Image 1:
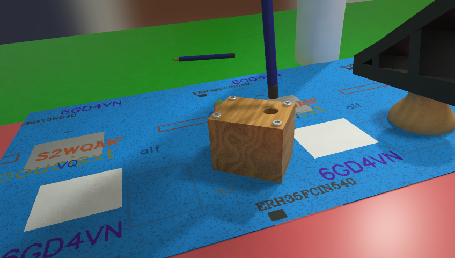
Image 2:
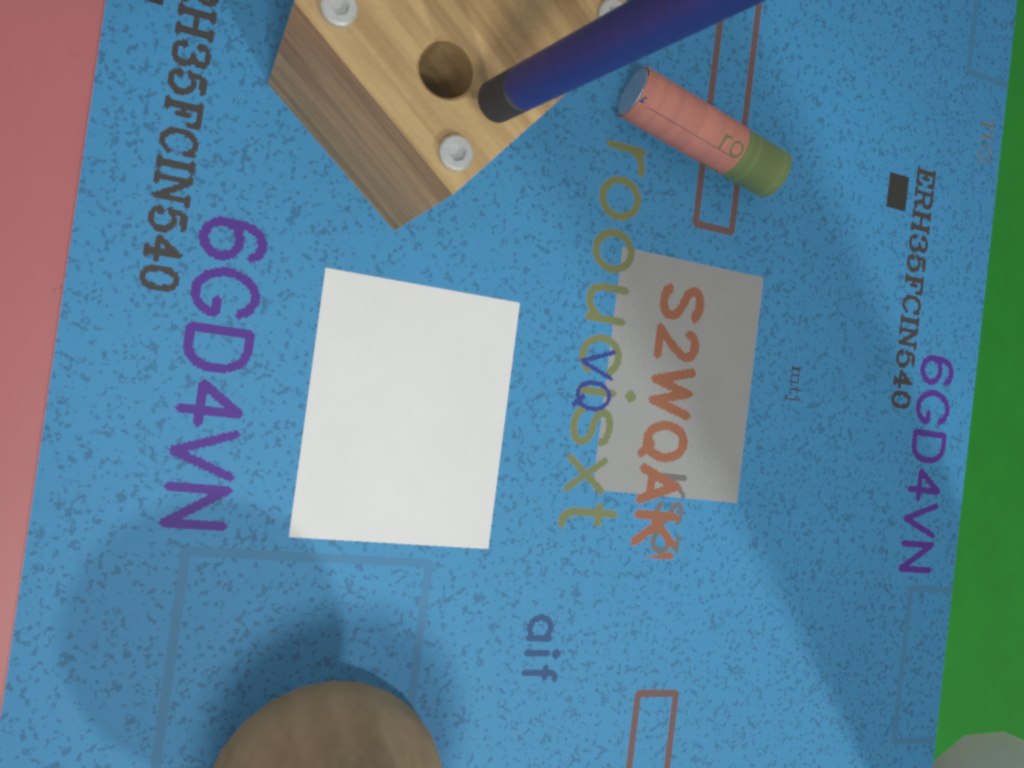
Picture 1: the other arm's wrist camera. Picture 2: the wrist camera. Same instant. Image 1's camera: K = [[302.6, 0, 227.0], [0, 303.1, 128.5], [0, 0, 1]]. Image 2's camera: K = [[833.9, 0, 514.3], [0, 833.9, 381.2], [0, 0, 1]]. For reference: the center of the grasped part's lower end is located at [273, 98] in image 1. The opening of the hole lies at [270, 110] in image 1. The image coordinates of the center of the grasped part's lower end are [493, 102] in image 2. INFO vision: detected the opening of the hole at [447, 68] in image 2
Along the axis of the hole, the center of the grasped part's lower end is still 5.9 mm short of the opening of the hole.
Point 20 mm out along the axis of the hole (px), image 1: [270, 86]
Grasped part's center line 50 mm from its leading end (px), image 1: [268, 31]
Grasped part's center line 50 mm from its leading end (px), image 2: [673, 10]
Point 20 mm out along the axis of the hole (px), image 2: [482, 29]
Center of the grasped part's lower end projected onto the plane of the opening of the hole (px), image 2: [483, 111]
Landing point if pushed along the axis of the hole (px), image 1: [273, 105]
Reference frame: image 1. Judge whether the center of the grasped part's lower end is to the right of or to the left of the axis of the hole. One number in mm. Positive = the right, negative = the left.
+2
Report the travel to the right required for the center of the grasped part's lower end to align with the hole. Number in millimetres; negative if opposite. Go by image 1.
-2
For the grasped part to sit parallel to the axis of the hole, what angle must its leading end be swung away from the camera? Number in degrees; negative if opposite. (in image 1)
+8
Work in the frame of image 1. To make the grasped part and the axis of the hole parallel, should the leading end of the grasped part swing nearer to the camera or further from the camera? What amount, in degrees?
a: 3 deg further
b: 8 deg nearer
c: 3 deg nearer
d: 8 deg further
d
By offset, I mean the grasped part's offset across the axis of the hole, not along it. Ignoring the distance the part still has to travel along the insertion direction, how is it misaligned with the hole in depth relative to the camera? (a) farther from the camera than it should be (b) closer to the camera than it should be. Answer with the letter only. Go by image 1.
a
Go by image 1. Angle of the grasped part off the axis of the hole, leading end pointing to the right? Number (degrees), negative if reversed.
+4
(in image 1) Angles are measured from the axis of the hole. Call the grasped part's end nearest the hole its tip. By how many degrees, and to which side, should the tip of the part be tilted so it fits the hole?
4° to the left
